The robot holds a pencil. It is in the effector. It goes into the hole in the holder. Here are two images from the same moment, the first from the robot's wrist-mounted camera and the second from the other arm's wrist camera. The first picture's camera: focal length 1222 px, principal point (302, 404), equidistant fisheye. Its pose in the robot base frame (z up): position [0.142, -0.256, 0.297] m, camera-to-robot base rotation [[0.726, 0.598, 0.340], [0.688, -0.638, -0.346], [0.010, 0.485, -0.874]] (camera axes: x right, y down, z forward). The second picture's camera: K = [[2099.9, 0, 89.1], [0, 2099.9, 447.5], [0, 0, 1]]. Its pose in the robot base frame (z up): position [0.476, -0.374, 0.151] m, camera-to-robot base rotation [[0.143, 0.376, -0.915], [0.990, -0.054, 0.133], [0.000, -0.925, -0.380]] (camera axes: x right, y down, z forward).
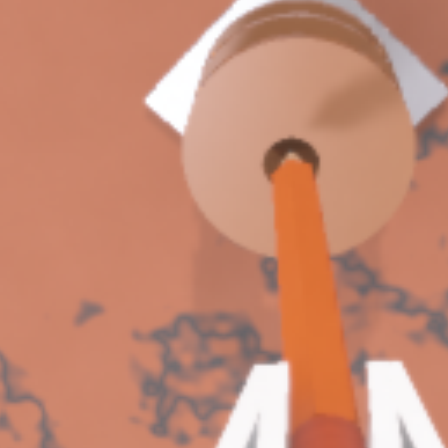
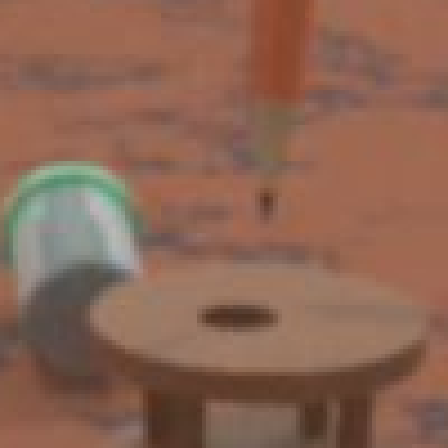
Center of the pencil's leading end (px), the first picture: (291, 153)
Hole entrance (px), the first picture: (291, 164)
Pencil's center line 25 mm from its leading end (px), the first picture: (295, 190)
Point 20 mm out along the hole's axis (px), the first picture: (291, 196)
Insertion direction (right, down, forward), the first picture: [-0.01, -0.49, 0.87]
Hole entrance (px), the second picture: (237, 316)
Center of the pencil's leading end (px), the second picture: (265, 221)
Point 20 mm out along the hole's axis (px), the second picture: (241, 181)
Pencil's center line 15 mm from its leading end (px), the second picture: (273, 118)
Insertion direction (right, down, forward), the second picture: [0.00, 0.92, 0.38]
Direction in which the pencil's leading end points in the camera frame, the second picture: [-0.04, 0.93, 0.38]
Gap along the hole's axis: 12.7 mm
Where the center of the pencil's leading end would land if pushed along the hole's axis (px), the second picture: (262, 305)
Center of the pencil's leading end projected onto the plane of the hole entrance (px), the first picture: (291, 135)

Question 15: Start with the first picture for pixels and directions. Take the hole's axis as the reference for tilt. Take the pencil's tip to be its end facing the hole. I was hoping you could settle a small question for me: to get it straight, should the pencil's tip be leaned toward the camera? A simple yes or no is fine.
Yes

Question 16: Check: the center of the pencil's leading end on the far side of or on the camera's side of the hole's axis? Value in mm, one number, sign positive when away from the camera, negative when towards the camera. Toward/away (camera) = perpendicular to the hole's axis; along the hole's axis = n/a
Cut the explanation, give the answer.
-6.5

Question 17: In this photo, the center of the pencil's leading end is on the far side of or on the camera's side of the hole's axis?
Camera's side
